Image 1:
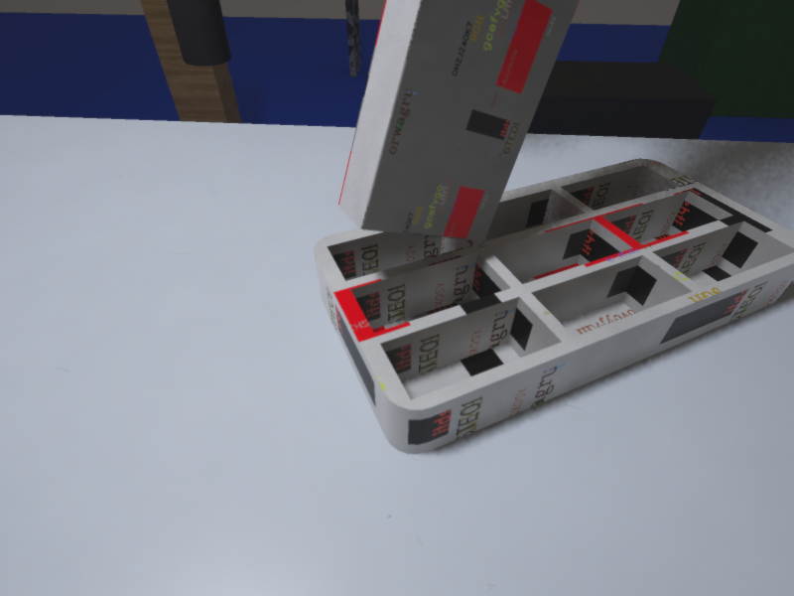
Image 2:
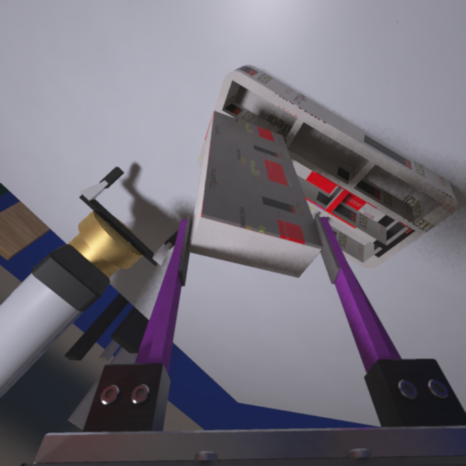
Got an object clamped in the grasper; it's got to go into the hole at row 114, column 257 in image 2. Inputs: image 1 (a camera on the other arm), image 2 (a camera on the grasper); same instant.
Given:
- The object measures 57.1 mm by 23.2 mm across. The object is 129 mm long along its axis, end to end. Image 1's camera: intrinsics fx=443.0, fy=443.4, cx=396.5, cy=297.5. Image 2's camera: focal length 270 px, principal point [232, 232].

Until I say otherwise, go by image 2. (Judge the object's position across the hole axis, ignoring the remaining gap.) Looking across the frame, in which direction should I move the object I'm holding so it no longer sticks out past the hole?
To the right.
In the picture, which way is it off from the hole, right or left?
left
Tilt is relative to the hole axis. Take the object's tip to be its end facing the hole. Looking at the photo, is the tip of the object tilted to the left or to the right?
To the left.
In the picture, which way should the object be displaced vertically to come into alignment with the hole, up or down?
Up
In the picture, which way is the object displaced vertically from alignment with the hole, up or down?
Down
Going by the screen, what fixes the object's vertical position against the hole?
Bring it higher
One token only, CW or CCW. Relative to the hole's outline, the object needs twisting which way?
CW
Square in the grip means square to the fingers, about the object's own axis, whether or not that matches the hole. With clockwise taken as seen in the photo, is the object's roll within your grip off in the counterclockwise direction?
No
